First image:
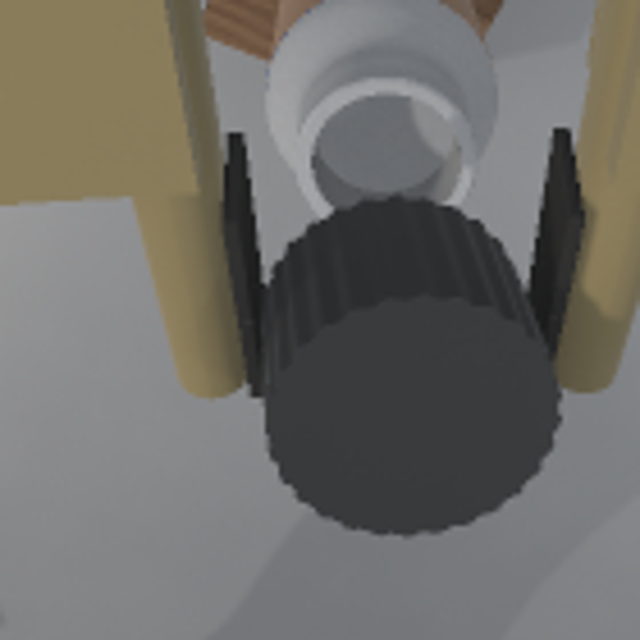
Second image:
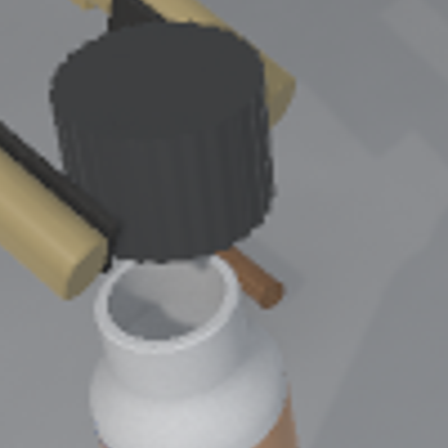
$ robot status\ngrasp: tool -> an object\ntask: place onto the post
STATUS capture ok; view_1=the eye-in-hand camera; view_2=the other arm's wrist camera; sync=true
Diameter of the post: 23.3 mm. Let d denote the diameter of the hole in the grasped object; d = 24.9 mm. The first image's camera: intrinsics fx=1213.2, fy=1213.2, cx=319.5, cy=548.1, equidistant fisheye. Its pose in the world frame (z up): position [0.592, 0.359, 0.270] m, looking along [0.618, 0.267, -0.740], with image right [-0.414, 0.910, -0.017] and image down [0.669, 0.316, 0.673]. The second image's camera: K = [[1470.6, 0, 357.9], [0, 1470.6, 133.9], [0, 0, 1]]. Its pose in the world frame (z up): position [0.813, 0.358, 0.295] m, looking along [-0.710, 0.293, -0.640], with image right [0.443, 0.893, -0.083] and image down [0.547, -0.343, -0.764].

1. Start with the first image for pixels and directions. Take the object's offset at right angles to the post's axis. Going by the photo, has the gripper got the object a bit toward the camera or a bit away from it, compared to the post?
A bit away from the camera, 7.4 mm.
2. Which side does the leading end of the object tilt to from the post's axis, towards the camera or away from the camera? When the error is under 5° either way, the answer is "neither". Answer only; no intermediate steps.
neither
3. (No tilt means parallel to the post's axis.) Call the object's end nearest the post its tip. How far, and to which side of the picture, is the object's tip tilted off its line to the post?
5° to the left
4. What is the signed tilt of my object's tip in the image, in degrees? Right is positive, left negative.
-5°
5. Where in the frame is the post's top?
x=386, y=163
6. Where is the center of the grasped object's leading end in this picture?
x=392, y=313
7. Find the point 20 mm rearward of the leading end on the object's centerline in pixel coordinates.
x=414, y=418
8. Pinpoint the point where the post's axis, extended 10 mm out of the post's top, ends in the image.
x=389, y=196
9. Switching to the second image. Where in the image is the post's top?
x=166, y=295
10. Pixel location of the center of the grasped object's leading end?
x=173, y=197
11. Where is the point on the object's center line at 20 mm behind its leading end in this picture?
x=158, y=84
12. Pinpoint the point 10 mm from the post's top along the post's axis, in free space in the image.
x=155, y=250
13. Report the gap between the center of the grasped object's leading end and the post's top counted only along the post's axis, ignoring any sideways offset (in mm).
25.0 mm
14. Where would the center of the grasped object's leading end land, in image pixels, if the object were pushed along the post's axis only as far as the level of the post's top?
x=200, y=314
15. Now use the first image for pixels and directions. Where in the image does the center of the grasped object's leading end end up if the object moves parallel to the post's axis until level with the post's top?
x=385, y=214
